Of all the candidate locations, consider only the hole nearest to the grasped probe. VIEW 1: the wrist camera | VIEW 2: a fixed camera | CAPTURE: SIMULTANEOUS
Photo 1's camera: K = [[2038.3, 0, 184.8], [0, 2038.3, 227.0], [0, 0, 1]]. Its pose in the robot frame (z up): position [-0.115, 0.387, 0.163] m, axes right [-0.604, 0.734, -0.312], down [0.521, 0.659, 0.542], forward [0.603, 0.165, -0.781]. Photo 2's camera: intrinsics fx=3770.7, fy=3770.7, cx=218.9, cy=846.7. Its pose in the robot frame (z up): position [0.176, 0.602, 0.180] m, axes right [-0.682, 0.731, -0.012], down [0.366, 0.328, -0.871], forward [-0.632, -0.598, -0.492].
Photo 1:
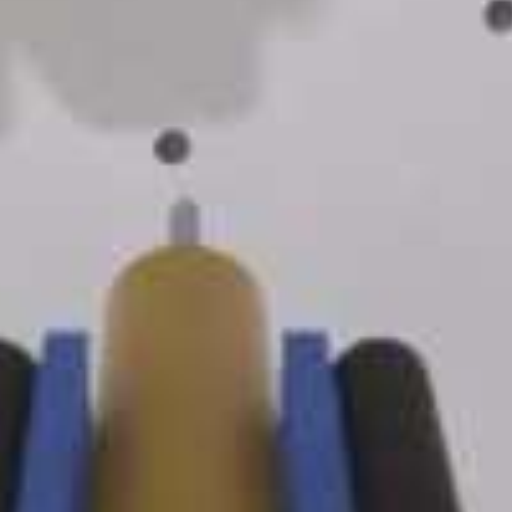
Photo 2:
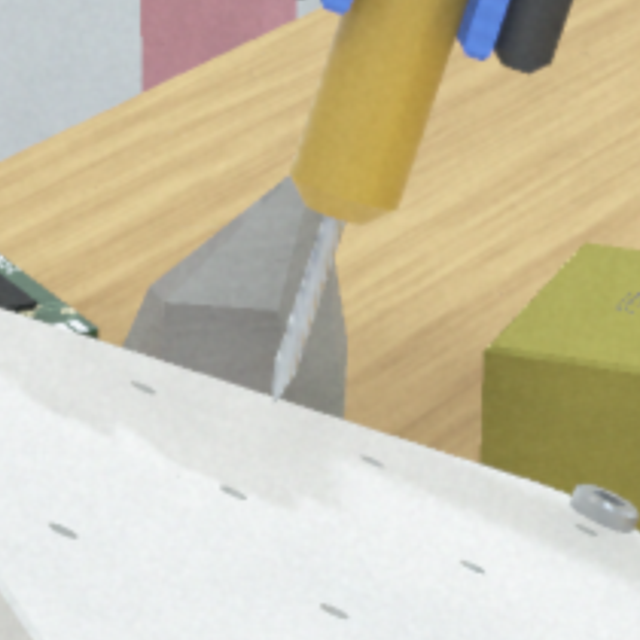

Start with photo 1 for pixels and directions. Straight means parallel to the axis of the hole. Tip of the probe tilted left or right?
Right
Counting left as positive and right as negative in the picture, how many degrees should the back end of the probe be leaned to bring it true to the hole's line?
-5.0°
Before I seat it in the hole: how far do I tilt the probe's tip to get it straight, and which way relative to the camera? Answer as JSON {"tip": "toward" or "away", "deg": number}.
{"tip": "toward", "deg": 3.3}
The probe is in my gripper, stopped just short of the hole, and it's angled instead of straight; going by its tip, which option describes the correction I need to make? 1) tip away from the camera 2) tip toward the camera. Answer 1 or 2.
2
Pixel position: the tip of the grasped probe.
[185, 197]
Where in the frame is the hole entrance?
[172, 147]
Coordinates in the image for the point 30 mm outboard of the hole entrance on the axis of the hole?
[222, 360]
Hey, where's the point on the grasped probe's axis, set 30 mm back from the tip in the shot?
[185, 419]
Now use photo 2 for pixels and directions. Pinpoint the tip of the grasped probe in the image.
[273, 402]
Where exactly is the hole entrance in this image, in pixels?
[233, 492]
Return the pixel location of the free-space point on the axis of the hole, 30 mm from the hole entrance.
[381, 160]
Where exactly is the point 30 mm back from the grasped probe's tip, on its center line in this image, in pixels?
[390, 49]
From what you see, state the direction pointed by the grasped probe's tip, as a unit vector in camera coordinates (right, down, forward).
[-0.31, 0.90, 0.30]
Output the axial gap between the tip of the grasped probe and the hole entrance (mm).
8.3 mm
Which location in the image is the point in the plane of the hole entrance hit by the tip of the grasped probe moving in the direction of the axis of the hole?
[233, 492]
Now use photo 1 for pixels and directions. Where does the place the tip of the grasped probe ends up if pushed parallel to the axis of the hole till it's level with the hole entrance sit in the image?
[173, 147]
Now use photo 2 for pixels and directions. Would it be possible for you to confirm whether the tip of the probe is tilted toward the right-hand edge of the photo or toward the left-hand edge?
It is tilted toward the right-hand edge.
